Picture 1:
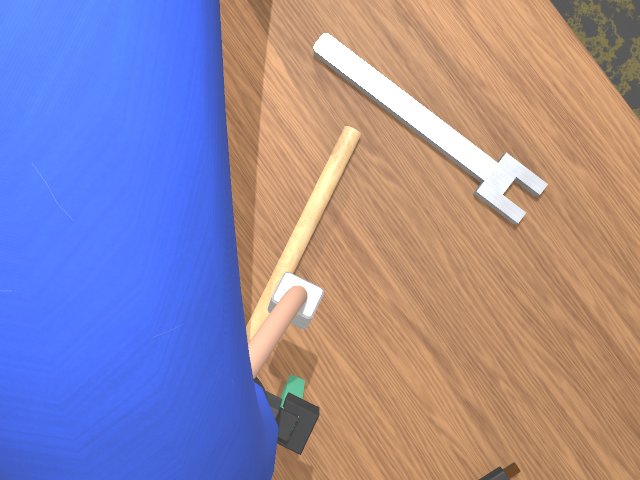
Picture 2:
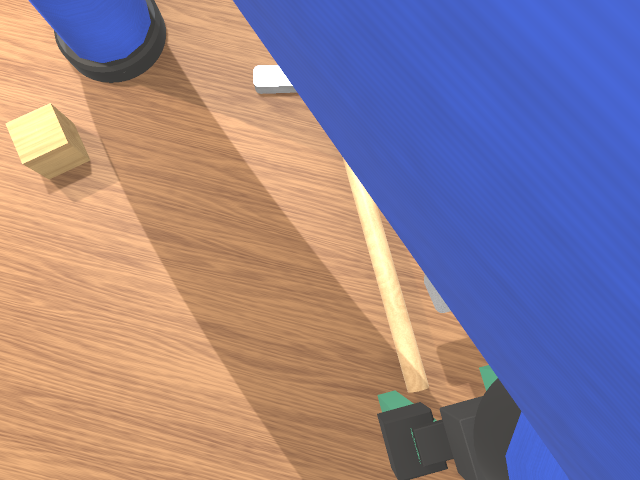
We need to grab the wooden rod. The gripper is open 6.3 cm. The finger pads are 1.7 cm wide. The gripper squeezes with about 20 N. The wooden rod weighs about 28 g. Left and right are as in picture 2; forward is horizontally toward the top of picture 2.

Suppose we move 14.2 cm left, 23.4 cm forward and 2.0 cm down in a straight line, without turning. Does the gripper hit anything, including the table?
Yes
